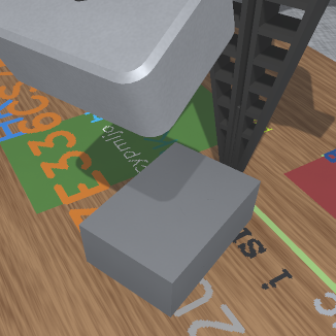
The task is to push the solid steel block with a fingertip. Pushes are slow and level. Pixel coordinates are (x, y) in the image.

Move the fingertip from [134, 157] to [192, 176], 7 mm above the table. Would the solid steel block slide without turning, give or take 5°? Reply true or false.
false
